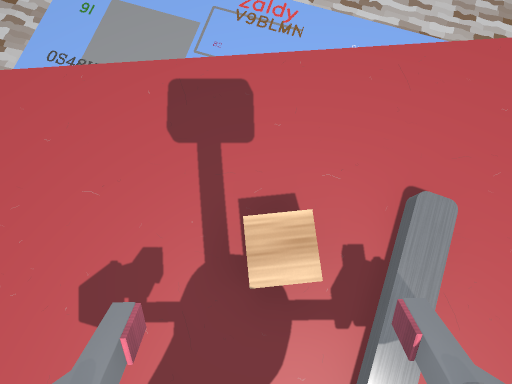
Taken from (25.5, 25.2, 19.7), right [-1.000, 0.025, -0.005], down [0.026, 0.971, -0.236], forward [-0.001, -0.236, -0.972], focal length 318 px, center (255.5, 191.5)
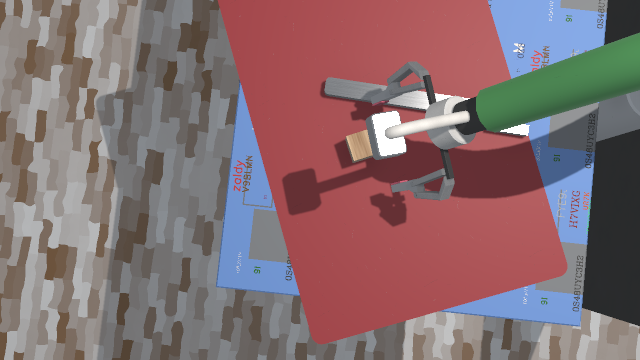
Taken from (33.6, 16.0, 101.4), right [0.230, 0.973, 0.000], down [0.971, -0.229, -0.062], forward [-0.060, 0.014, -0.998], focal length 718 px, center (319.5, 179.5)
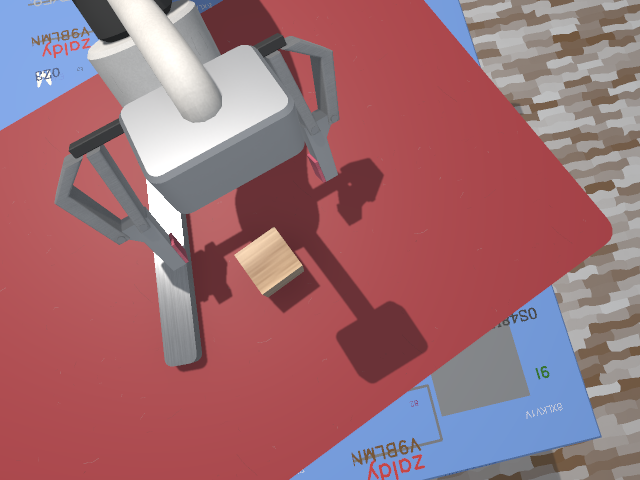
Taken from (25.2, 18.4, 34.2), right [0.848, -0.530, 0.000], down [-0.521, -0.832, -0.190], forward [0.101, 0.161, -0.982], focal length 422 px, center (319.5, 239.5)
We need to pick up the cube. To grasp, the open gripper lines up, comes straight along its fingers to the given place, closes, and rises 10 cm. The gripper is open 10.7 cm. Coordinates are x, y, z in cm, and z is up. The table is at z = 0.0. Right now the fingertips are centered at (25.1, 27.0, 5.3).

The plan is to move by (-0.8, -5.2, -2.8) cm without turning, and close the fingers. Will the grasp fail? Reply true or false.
false

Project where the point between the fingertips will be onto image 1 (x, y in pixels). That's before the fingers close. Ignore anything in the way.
(278, 206)

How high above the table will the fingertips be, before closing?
2.4 cm
